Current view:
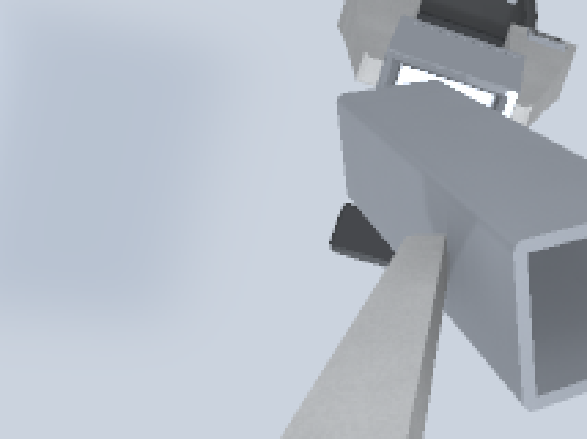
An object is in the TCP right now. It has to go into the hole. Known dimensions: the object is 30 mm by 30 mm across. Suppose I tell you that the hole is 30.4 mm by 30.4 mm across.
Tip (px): [395, 138]
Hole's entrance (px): [435, 126]
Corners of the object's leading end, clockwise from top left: [335, 94], [442, 77], [450, 178], [347, 200]
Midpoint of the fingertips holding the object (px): [554, 251]
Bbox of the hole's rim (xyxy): [372, 67, 500, 182]
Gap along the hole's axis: 12 mm
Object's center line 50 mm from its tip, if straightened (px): [353, 255]
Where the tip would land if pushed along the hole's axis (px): [403, 116]

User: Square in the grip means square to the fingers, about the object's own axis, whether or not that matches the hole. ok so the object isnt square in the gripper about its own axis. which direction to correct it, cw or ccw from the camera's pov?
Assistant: cw

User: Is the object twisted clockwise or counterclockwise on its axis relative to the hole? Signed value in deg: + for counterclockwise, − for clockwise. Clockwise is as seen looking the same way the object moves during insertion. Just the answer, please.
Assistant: 19

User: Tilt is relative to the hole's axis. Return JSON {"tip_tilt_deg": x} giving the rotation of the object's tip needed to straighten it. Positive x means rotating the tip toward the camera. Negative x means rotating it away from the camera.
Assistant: {"tip_tilt_deg": 25}

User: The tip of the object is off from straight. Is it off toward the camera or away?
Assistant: away

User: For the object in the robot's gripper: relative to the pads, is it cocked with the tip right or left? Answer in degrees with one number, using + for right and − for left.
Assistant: -28

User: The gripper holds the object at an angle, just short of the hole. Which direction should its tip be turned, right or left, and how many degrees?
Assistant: Right, 22 degrees
